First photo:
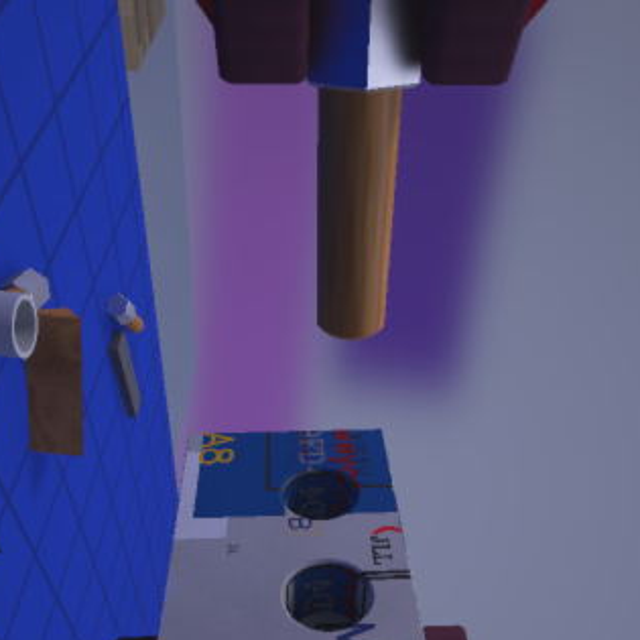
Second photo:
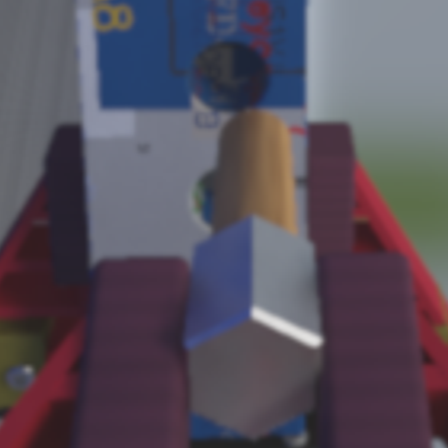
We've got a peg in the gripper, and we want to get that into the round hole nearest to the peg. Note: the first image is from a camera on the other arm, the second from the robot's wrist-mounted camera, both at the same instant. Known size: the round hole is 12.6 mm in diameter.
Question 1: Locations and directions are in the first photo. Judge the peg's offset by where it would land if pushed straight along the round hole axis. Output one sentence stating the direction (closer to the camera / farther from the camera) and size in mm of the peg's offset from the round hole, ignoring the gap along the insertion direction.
The peg is 3.9 mm farther from the camera.
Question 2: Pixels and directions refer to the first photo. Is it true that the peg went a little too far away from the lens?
Yes
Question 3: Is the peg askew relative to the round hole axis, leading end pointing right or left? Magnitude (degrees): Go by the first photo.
0.0°
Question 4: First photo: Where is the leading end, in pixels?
[350, 326]
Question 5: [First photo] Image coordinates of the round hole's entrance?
[319, 492]
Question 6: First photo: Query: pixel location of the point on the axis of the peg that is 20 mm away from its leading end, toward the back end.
[356, 179]
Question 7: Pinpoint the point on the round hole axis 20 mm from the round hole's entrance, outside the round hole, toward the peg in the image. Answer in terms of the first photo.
[320, 391]
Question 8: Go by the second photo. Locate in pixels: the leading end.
[254, 140]
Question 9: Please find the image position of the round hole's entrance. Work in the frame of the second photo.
[227, 78]
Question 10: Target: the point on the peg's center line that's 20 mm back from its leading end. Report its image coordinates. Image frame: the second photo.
[254, 219]
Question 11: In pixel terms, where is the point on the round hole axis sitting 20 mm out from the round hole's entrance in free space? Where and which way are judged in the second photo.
[224, 135]
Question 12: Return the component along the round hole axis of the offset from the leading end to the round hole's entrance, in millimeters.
28.7
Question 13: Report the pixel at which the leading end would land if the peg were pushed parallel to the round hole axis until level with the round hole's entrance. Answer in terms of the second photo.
[255, 58]
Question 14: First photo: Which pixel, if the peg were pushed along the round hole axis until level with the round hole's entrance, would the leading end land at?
[343, 478]
